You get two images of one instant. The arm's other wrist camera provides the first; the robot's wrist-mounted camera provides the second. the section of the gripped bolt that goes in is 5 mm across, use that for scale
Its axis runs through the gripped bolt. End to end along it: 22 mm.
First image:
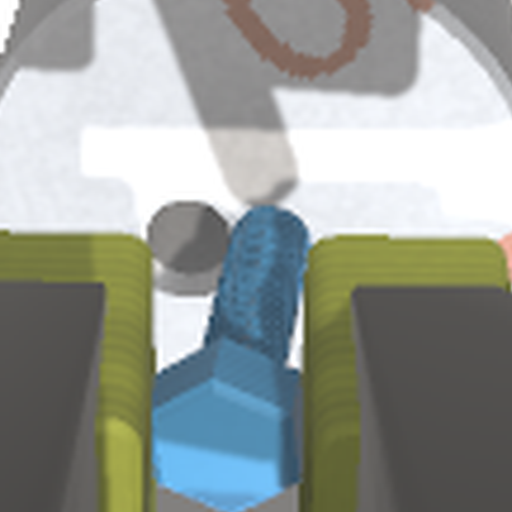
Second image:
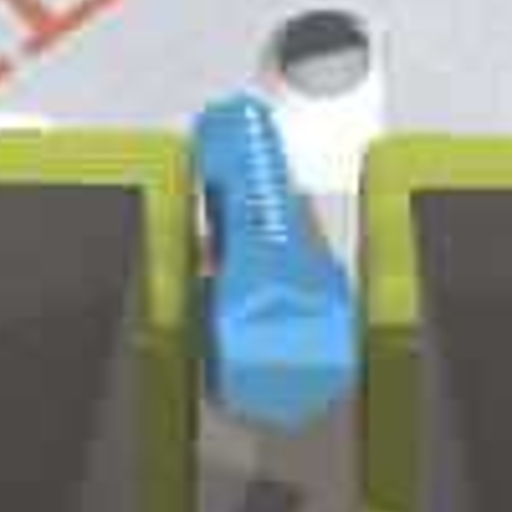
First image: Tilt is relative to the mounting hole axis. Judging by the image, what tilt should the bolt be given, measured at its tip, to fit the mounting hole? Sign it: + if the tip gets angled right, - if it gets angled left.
-5.1°

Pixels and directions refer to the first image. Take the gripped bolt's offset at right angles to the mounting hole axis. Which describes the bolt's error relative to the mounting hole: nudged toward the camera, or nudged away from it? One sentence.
It's nudged toward the camera.

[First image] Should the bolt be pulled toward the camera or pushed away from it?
pushed
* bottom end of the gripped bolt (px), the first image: (271, 239)
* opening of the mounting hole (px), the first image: (187, 246)
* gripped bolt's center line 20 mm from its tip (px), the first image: (225, 436)
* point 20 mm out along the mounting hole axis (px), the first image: (162, 440)
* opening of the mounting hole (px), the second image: (325, 68)
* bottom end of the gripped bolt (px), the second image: (233, 130)
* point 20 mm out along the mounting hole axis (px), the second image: (349, 270)
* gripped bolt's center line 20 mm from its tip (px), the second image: (279, 343)
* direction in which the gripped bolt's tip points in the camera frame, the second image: [-0.15, -0.45, 0.88]
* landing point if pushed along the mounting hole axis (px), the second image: (232, 106)
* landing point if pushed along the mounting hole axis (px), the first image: (273, 216)
